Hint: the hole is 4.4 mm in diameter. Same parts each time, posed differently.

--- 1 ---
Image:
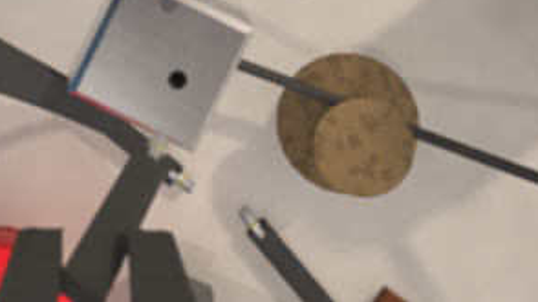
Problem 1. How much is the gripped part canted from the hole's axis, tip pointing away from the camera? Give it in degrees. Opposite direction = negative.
4
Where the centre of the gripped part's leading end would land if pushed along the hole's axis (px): (149, 88)

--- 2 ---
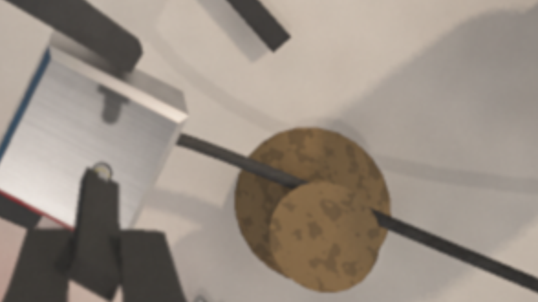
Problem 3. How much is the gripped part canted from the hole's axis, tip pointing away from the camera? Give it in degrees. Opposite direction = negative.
10
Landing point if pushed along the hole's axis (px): (101, 150)
